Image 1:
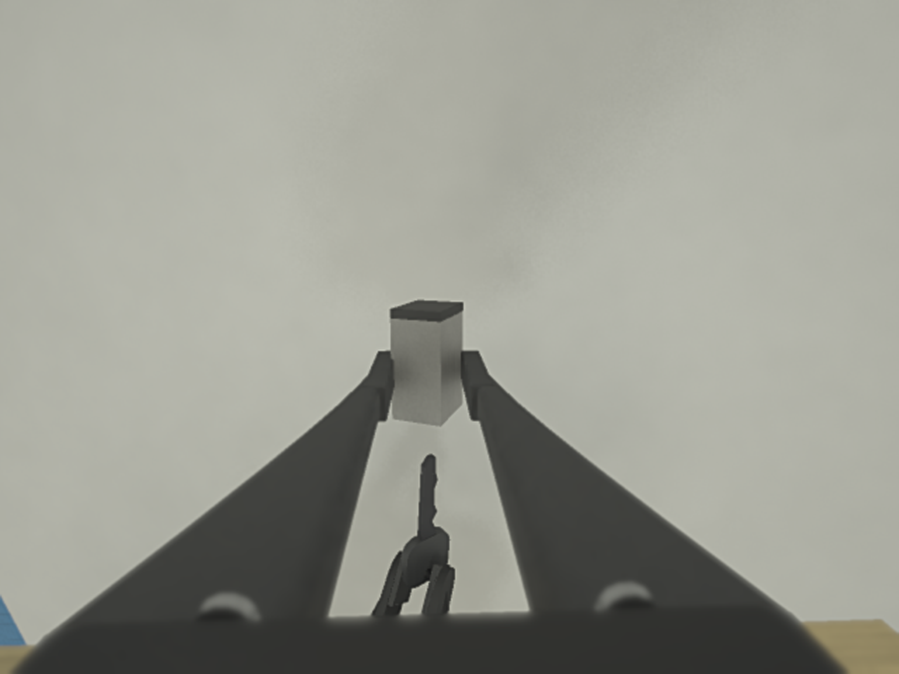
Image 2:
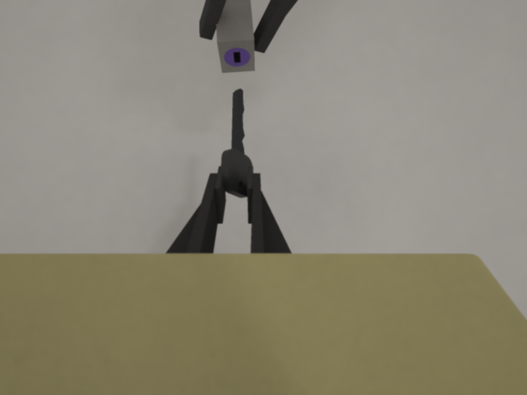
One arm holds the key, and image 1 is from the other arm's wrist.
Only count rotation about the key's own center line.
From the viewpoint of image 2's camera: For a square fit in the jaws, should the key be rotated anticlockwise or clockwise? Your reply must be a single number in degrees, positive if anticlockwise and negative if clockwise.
-31.0
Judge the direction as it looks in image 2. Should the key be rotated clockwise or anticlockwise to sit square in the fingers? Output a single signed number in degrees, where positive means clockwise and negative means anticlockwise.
+31.0
